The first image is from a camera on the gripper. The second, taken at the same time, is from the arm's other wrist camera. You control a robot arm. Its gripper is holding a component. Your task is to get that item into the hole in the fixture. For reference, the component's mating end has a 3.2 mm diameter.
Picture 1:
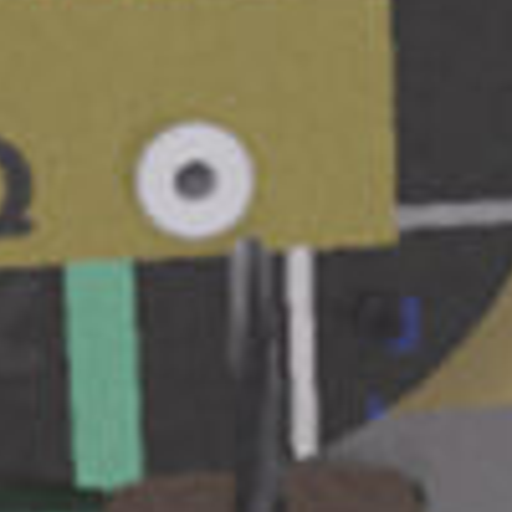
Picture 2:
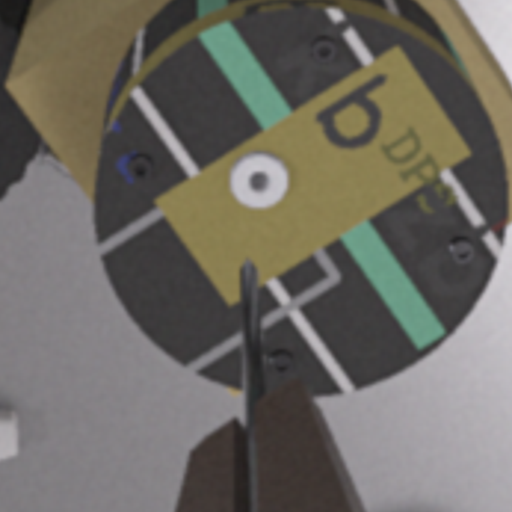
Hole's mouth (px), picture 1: [195, 183]
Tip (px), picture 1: [248, 235]
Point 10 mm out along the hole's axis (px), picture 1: [199, 209]
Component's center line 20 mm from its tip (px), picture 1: [252, 334]
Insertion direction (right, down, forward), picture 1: [-0.12, -0.13, 0.98]
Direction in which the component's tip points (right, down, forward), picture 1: [-0.07, -0.24, 0.97]
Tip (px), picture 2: [248, 259]
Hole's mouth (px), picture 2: [259, 181]
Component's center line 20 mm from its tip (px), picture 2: [251, 322]
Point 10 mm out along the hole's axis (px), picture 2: [262, 212]
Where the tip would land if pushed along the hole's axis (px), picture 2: [243, 193]
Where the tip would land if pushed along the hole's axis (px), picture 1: [234, 179]
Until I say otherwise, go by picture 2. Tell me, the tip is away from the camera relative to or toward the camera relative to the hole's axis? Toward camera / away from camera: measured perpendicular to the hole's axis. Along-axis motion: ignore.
Away
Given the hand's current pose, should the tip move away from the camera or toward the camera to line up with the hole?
Toward
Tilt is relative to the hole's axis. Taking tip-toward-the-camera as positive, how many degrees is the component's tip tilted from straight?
-7.1 degrees
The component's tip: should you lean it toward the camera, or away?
toward
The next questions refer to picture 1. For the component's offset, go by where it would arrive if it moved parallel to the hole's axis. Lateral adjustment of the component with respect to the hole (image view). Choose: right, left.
Left
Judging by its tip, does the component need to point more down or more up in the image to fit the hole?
down
